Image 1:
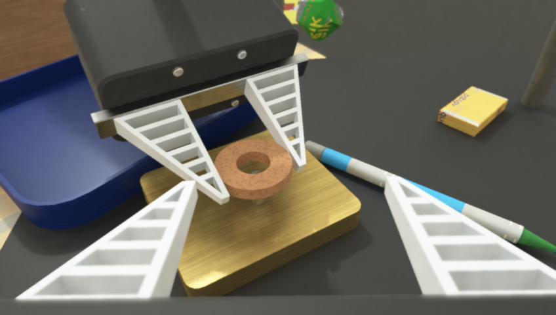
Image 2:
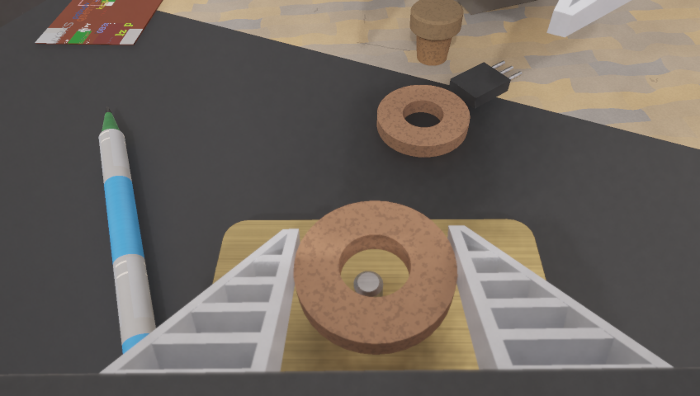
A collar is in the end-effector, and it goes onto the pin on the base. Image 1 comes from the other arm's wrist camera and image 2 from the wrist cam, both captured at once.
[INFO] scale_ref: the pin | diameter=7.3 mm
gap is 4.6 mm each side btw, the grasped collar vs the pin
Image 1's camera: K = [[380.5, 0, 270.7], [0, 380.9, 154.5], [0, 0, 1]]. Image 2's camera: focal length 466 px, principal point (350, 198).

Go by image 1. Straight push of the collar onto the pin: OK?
Yes. It's lined up and straight, so guide it straight on.
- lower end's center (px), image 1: (253, 172)
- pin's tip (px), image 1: (256, 174)
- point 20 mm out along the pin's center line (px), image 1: (254, 142)
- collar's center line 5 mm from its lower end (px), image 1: (253, 164)
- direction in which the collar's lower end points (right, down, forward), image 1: [0.02, 0.77, 0.63]
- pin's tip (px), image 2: (368, 281)
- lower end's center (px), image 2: (374, 278)
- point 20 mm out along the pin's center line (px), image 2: (367, 235)
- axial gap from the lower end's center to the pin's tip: 1.9 mm
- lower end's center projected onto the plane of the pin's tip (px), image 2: (374, 282)
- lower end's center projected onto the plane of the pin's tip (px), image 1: (254, 175)
